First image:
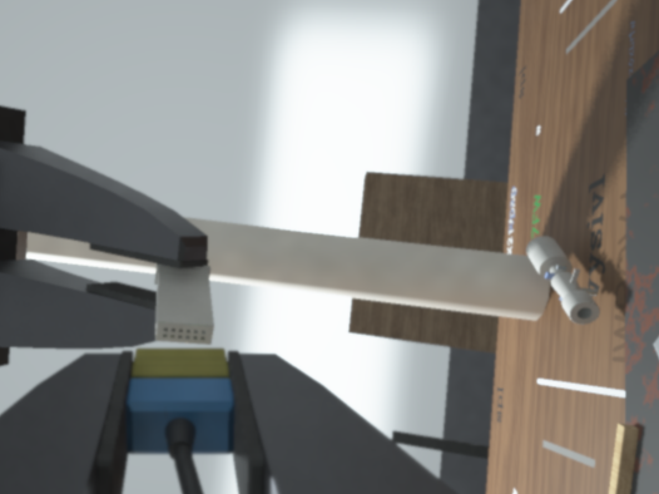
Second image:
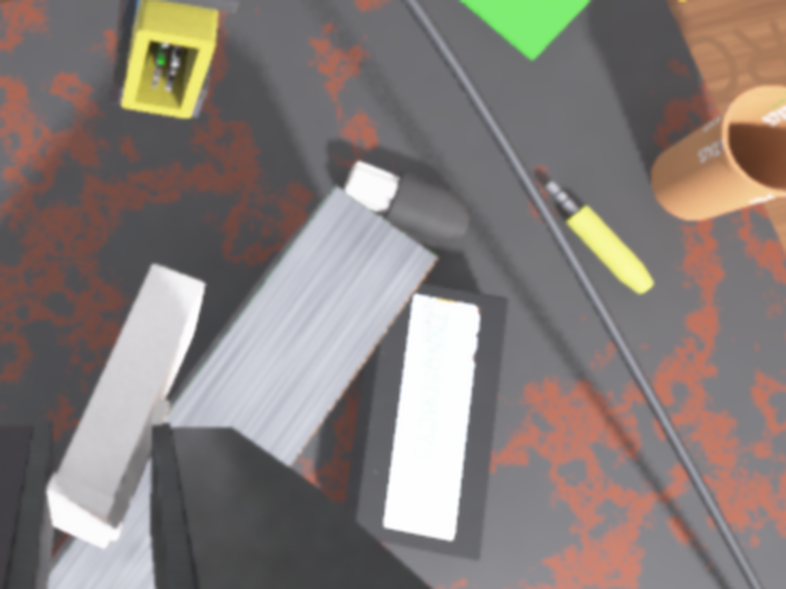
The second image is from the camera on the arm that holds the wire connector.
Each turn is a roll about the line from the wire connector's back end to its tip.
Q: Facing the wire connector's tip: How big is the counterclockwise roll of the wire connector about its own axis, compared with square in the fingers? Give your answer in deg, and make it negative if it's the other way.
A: 1
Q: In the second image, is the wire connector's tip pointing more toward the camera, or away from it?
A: Away
